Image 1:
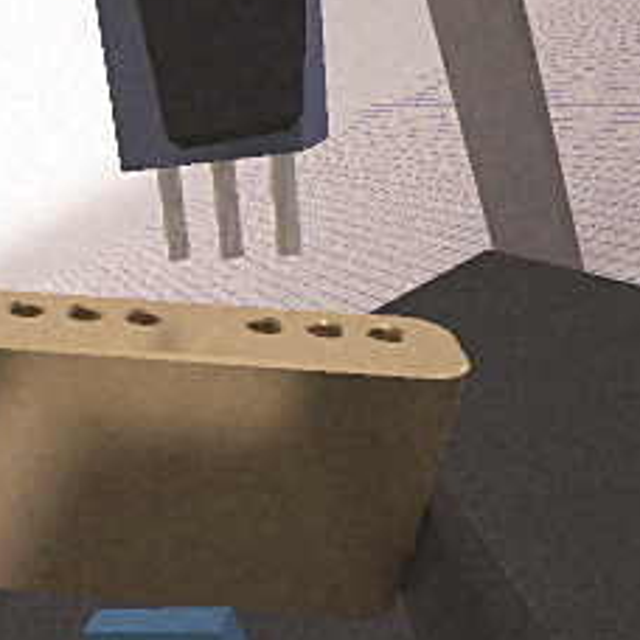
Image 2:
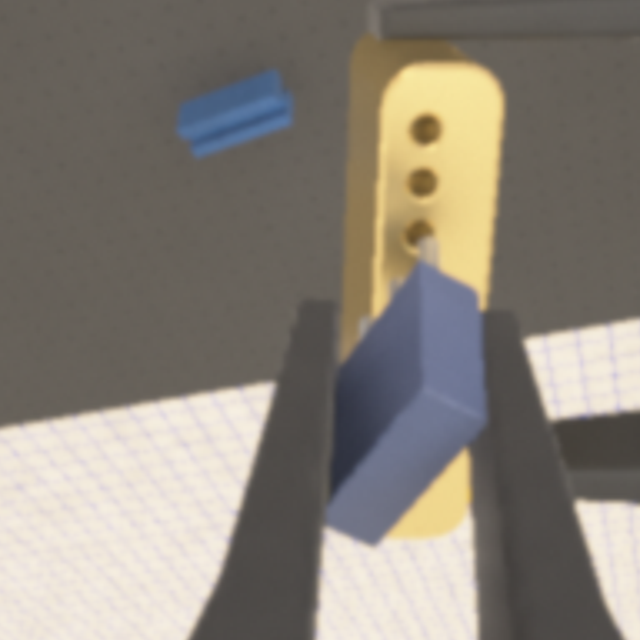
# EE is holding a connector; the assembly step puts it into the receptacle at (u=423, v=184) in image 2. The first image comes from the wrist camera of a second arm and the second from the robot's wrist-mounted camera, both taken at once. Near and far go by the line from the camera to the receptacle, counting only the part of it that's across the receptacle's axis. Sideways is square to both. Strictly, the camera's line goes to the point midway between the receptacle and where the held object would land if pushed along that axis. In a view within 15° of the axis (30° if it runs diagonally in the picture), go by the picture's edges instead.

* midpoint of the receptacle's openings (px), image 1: (324, 328)
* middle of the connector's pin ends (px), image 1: (232, 256)
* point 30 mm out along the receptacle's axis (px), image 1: (375, 90)
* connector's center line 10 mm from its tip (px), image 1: (223, 179)
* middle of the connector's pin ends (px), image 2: (399, 286)
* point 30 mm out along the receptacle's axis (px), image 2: (466, 250)
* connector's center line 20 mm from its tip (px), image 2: (398, 371)
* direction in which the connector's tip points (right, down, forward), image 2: [0.07, -0.58, 0.81]
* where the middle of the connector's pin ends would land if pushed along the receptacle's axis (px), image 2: (391, 268)
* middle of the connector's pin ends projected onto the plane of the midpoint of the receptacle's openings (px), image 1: (224, 309)
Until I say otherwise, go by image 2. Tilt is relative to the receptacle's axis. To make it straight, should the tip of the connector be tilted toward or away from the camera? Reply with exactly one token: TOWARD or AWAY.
AWAY
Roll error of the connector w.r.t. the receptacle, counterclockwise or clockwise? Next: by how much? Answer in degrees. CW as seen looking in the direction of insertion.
28.1° clockwise
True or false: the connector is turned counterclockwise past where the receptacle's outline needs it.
False
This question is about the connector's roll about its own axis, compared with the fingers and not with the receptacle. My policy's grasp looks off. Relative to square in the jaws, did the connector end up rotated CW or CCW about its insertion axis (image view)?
CW
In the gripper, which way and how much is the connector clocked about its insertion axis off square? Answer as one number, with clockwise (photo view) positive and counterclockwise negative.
28.1°
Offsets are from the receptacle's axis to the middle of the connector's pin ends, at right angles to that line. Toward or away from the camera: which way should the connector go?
Toward the camera
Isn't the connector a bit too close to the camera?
No
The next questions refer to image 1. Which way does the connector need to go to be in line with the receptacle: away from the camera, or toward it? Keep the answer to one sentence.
It needs to go toward the camera.
